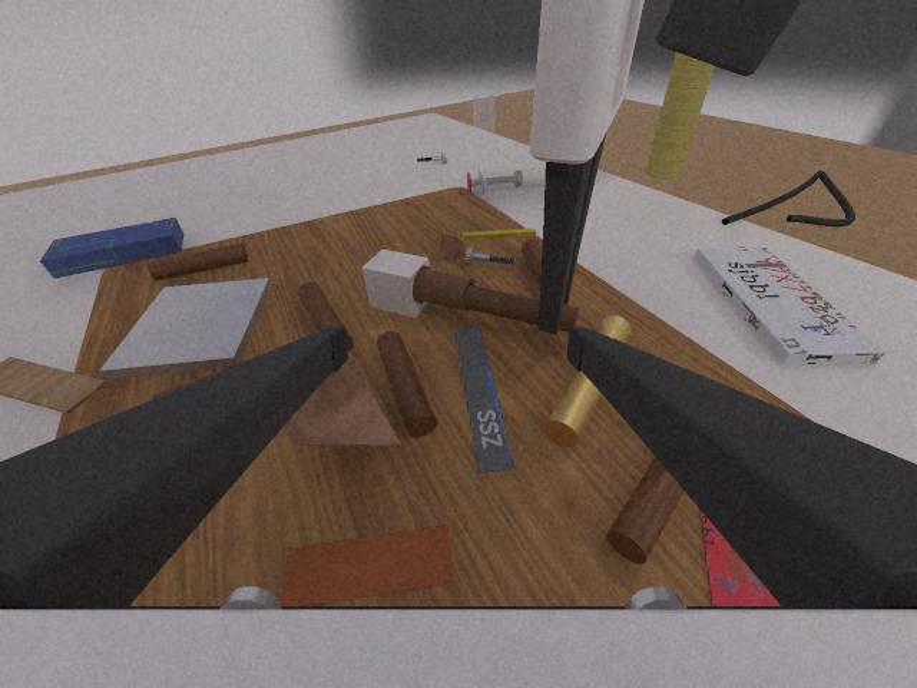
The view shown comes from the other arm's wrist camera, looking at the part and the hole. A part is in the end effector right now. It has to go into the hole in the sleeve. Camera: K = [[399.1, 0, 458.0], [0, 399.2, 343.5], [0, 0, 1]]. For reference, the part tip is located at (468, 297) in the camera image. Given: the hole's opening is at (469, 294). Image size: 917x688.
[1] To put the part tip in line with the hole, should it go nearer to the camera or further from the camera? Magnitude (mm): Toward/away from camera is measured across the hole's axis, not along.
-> Unclear from this view: probably between 7 mm nearer and 7 mm further. A closer look or another angle would help.

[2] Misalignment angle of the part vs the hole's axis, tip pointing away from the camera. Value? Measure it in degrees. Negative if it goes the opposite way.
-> 0.0

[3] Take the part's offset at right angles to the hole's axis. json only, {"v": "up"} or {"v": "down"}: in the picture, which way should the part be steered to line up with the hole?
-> {"v": "up"}

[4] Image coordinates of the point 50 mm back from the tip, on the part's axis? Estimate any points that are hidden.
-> (537, 311)

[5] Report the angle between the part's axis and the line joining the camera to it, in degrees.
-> 71.7°

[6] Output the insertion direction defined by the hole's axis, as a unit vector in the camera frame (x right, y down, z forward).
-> [-0.92, -0.24, 0.31]

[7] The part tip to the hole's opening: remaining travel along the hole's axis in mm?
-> 0 mm

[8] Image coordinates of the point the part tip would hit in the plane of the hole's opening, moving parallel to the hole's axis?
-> (468, 297)
